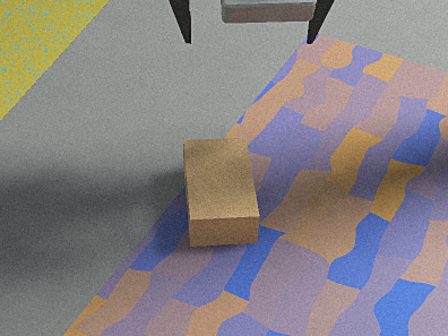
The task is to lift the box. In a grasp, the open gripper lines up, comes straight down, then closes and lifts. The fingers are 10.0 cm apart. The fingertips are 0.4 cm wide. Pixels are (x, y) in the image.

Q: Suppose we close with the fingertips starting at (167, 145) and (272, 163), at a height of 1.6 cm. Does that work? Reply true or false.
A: false
